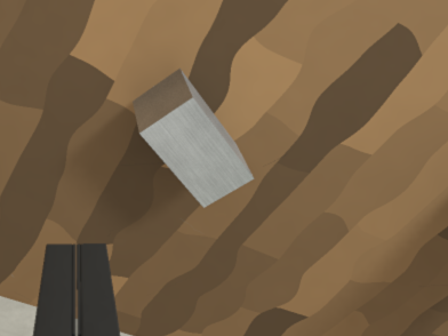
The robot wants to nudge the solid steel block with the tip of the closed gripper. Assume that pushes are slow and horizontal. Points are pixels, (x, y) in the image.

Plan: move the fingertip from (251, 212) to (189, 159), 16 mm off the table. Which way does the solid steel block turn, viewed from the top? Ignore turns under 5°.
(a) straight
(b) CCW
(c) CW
c
